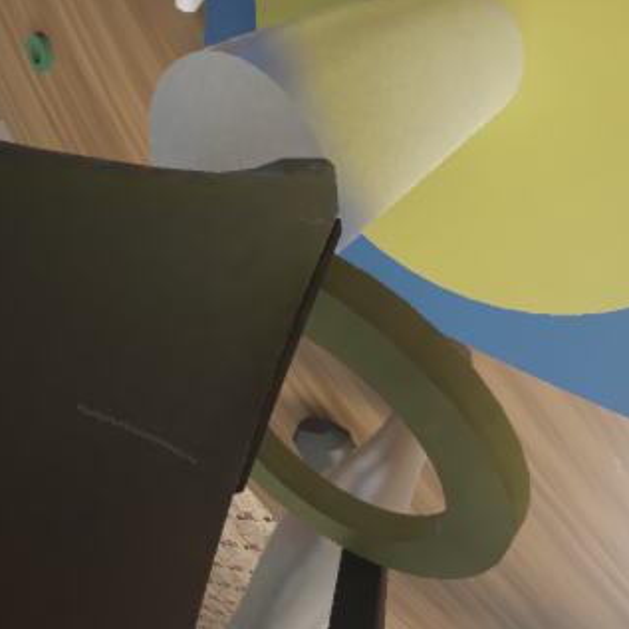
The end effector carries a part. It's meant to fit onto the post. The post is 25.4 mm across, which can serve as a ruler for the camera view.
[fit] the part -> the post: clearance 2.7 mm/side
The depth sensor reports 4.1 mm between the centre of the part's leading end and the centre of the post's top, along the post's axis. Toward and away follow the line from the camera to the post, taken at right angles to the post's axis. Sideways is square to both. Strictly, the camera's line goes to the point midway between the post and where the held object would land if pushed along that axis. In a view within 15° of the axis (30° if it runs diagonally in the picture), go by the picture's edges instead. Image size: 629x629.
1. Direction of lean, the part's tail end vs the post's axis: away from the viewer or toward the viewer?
Away
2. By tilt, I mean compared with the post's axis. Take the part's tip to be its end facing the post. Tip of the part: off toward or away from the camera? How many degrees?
Toward, 4.4°
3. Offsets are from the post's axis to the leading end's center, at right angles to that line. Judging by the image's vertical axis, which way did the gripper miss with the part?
Down
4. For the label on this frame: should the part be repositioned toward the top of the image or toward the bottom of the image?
Top
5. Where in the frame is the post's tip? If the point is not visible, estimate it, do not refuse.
(231, 176)
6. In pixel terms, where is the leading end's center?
(335, 414)
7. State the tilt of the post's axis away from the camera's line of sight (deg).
51.0 deg
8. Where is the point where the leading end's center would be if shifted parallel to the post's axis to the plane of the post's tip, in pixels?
(355, 390)
